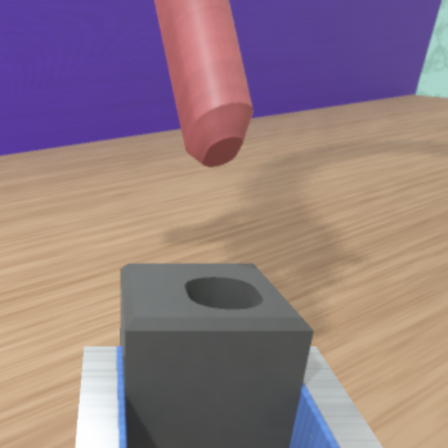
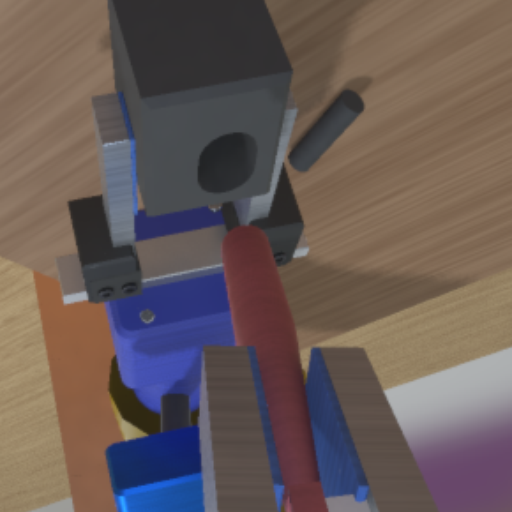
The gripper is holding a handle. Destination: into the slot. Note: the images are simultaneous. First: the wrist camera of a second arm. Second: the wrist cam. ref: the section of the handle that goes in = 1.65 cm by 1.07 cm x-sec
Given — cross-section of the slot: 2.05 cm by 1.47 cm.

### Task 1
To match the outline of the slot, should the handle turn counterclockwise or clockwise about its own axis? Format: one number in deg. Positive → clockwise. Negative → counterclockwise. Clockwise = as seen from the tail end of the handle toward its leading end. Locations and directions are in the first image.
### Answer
+6
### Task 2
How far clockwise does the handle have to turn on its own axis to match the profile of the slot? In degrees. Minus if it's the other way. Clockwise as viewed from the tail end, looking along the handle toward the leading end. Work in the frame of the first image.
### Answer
+6
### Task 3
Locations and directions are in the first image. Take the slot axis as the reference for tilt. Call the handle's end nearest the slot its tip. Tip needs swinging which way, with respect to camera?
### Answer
Away from the camera.
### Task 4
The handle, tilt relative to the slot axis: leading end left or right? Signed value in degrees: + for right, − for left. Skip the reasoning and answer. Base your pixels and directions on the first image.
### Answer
+17
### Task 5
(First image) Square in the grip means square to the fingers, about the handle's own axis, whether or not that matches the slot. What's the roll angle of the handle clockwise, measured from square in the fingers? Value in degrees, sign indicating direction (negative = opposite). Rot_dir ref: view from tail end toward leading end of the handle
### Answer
-11
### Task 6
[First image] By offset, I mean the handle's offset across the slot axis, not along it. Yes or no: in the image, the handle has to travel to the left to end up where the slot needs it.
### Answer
No
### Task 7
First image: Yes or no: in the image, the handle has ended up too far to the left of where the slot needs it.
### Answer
Yes
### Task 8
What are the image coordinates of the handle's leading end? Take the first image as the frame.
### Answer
(222, 152)
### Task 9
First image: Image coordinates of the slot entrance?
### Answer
(222, 291)
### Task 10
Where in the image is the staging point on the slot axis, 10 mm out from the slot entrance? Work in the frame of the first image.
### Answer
(227, 242)
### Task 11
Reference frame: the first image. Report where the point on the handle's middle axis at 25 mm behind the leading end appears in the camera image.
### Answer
(194, 23)
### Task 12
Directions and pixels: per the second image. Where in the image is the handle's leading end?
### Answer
(244, 253)
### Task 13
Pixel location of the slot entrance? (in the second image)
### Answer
(227, 164)
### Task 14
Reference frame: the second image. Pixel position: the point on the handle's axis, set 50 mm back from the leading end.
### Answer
(272, 368)
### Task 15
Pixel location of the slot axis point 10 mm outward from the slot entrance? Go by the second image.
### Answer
(238, 196)
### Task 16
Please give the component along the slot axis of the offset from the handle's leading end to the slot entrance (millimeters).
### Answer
25.8 mm
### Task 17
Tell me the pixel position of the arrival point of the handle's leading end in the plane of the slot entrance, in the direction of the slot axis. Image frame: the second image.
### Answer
(216, 166)
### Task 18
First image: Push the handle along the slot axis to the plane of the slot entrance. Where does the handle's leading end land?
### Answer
(208, 291)
